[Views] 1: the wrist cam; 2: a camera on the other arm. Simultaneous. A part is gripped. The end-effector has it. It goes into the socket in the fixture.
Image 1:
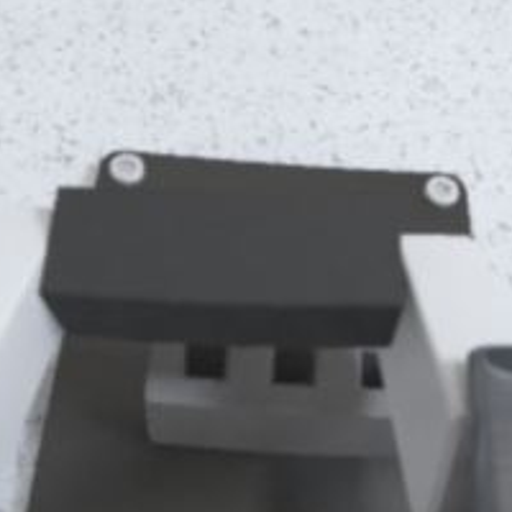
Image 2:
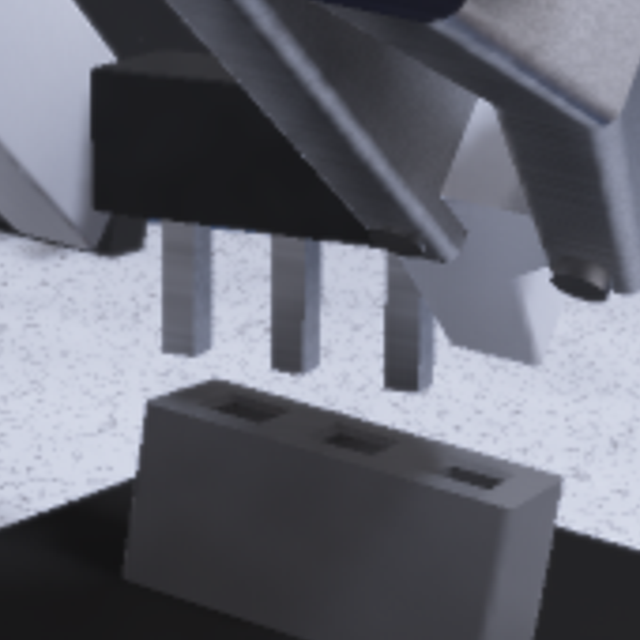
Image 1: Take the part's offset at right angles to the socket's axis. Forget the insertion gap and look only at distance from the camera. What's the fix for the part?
Move it toward the camera.
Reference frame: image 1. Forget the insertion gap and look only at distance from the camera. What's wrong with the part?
Too far from the camera.
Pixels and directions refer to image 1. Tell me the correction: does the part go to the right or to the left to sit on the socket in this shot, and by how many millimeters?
To the right, 8.2 millimeters
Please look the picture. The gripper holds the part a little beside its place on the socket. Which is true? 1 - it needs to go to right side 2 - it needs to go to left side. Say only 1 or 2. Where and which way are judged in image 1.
1
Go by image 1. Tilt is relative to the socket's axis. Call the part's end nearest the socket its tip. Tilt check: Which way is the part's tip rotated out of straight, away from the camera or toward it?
The tip is rotated 7° away from the camera.
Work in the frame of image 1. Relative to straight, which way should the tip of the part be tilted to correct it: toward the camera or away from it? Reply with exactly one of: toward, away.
toward
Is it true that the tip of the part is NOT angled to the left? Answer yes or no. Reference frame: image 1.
yes
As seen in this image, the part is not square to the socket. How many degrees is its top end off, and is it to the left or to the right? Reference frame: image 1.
5 degrees, to the left
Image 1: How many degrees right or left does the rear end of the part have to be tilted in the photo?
5° right.
